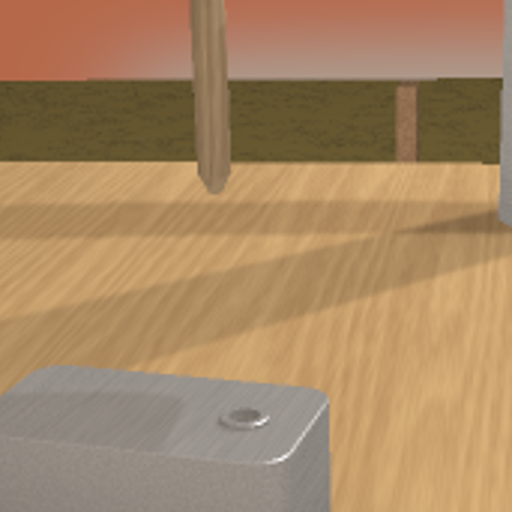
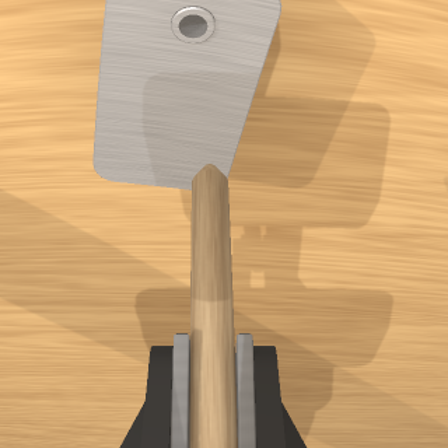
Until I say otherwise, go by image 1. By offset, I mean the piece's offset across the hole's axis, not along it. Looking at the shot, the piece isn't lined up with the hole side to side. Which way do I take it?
Right
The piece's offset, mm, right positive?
-3.6 mm
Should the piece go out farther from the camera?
Yes
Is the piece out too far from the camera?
No
